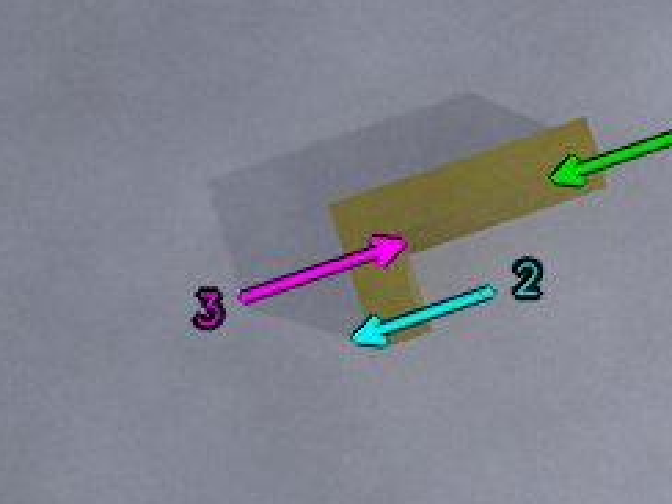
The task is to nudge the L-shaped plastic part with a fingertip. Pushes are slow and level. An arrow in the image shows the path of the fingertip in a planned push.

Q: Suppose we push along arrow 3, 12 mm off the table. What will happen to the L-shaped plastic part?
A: It slides along with almost no turn.
